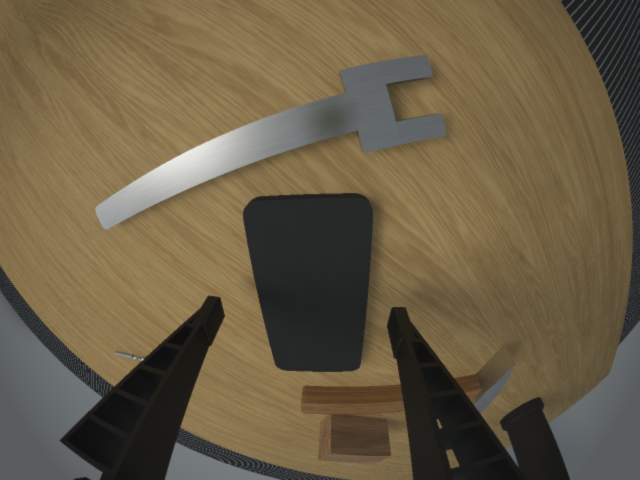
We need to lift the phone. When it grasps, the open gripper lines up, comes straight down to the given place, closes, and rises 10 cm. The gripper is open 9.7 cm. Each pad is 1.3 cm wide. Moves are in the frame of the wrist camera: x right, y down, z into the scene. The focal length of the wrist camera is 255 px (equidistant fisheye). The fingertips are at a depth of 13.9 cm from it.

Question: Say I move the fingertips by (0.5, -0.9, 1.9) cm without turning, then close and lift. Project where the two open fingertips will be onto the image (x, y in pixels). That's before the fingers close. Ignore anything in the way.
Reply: (239, 287) and (388, 295)

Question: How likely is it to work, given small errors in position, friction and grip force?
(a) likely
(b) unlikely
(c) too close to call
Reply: a

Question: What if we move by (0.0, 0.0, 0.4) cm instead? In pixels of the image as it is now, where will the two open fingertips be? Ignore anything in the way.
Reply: (225, 305) and (386, 314)

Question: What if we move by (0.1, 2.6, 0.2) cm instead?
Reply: (229, 345) and (387, 355)

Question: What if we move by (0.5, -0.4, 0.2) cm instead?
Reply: (231, 300) and (396, 309)
